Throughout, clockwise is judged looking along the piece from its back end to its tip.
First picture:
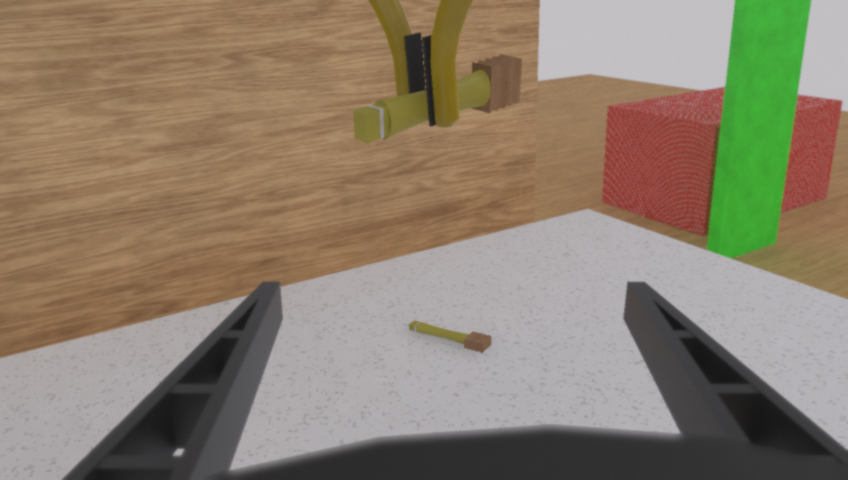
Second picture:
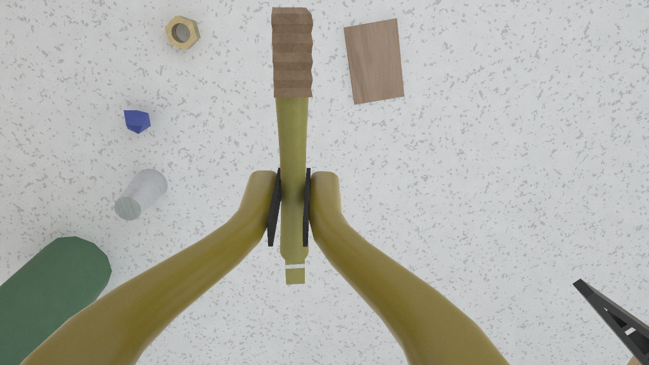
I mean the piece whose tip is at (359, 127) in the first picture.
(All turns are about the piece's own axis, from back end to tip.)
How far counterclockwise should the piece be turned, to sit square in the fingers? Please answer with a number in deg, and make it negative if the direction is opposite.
-6
